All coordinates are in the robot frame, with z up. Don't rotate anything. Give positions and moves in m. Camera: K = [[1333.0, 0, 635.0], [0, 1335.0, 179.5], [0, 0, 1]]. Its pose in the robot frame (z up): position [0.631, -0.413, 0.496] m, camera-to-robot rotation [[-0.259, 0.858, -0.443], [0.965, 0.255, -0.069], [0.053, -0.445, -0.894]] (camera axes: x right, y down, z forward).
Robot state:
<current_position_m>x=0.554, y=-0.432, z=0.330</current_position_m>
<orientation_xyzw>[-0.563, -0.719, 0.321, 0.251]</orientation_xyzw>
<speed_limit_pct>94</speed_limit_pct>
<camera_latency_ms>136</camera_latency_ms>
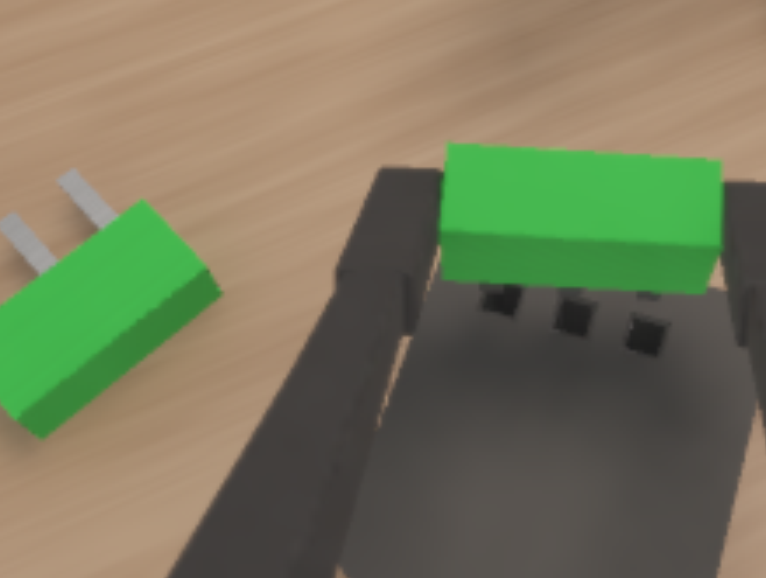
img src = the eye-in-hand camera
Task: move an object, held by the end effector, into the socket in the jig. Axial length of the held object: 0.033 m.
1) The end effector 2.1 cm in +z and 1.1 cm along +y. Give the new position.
x=0.554, y=-0.421, z=0.351
